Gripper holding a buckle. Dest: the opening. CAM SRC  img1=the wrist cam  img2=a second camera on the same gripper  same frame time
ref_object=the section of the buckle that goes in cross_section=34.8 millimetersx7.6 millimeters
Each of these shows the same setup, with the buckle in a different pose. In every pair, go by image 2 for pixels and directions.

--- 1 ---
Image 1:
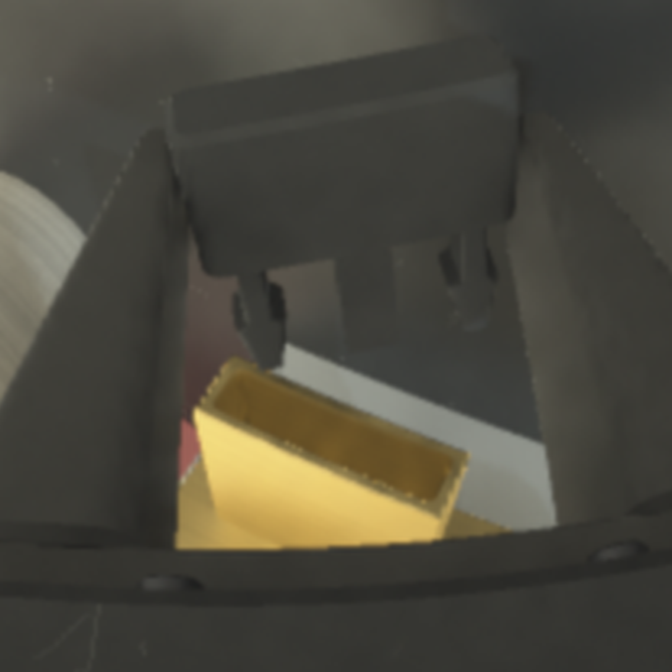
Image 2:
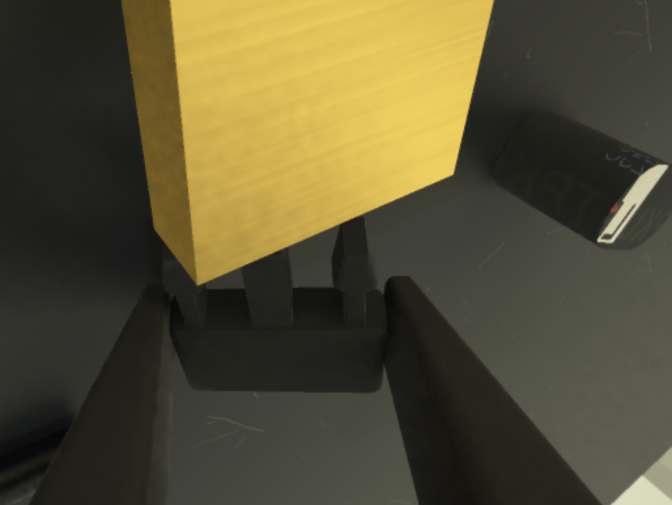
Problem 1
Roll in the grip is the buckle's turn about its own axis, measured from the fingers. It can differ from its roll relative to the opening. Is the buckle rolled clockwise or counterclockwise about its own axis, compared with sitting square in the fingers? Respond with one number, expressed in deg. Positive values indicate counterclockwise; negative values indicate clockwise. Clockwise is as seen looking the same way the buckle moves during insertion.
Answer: 6
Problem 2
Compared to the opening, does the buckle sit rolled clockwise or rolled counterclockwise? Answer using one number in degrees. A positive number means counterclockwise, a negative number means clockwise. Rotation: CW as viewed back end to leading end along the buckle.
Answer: 35
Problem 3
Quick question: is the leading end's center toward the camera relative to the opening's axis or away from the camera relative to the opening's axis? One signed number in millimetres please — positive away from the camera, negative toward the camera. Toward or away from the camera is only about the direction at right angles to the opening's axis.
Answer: 8
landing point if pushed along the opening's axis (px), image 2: (262, 165)
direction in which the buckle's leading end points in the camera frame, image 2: [-0.16, -0.69, -0.70]

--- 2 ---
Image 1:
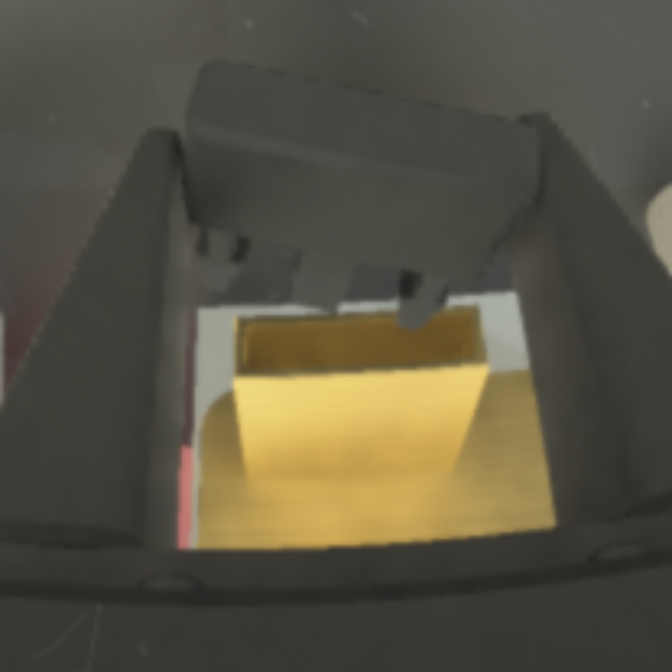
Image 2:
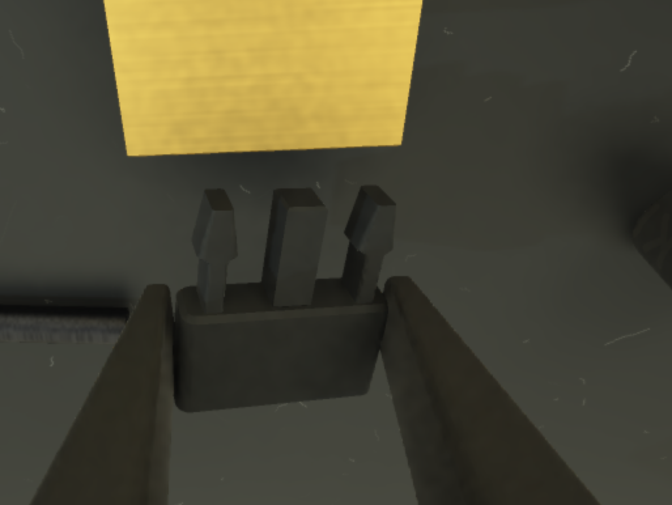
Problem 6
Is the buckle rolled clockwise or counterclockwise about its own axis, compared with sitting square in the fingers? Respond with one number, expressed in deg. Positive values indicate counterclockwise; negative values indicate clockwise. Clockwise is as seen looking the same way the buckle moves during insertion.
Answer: -12
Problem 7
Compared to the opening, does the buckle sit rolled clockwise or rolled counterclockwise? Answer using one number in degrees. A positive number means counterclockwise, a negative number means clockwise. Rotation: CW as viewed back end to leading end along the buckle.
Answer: -12
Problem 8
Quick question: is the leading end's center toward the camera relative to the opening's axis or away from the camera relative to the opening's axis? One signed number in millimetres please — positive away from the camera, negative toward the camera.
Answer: 3
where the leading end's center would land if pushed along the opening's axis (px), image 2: (303, 124)
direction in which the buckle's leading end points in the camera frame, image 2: [0.07, -0.89, -0.45]

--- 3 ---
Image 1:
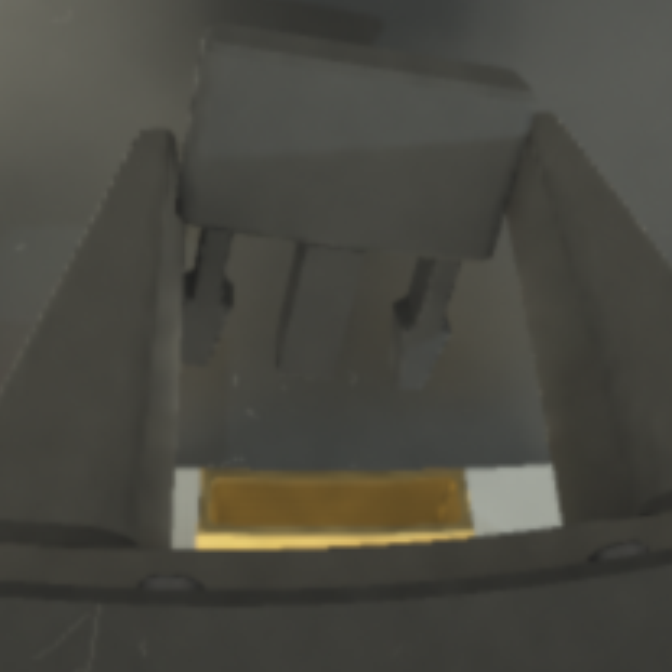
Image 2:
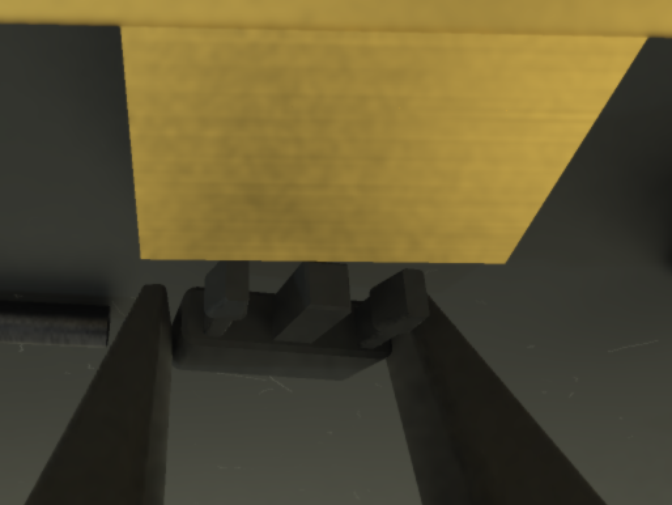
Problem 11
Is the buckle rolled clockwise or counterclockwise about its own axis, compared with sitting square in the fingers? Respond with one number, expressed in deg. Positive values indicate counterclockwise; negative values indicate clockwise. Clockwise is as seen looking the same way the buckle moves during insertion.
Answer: 3
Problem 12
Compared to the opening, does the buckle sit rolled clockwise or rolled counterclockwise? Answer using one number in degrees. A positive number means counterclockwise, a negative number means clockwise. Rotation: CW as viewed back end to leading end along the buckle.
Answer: 1
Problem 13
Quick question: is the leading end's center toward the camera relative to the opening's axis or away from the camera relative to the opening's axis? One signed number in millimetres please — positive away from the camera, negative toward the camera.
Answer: 10
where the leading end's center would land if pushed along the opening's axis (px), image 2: (360, 175)
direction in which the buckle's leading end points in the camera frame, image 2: [0.17, -0.46, -0.87]
